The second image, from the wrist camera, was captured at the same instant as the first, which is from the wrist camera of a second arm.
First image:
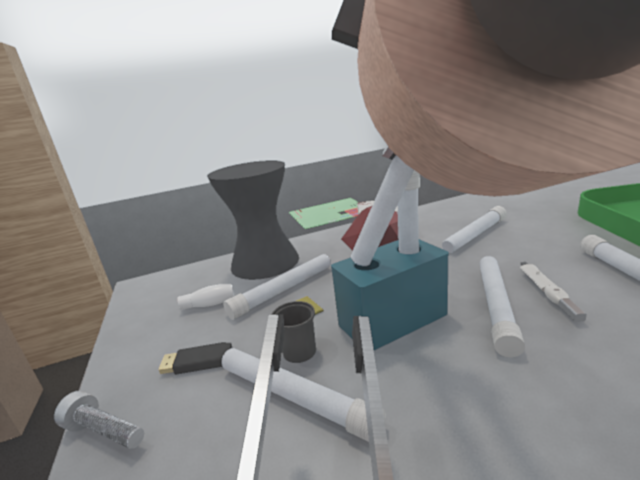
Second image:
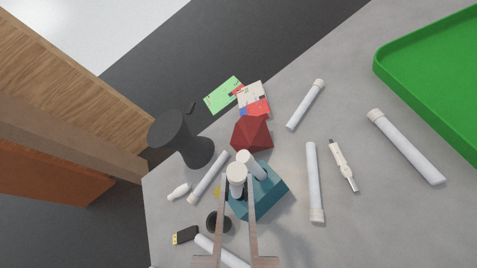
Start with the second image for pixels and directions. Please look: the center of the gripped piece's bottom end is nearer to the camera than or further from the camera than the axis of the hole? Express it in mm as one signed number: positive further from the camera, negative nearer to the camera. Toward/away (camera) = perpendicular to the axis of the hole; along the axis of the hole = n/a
3.6

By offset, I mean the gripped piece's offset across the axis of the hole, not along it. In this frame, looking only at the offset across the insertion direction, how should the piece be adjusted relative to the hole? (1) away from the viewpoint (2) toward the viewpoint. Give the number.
2

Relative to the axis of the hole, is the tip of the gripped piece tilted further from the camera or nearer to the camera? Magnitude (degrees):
further, 25°

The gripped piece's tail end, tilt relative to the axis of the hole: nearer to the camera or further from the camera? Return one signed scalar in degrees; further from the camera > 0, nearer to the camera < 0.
-25
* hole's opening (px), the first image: [366, 263]
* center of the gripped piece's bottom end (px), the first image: [360, 260]
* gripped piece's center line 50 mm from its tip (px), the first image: [389, 194]
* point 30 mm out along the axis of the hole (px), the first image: [363, 221]
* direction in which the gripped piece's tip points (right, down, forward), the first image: [-0.29, 0.80, 0.52]
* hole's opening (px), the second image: [240, 193]
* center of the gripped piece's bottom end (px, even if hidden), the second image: [236, 193]
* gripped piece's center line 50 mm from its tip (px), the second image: [236, 185]
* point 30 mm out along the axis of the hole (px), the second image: [229, 187]
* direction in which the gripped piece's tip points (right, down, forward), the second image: [0.00, 0.46, 0.89]
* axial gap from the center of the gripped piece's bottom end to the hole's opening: 2.8 mm
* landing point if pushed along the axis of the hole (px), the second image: [237, 193]
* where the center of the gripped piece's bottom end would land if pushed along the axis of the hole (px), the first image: [360, 263]

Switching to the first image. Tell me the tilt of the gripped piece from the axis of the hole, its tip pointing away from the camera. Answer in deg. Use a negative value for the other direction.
9

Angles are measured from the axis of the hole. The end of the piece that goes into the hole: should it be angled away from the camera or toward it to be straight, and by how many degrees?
Toward the camera, 9°

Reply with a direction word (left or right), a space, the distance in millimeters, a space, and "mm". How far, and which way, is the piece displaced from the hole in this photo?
left 4.1 mm

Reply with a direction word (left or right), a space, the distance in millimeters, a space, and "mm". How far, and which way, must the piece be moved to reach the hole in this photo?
right 4.1 mm
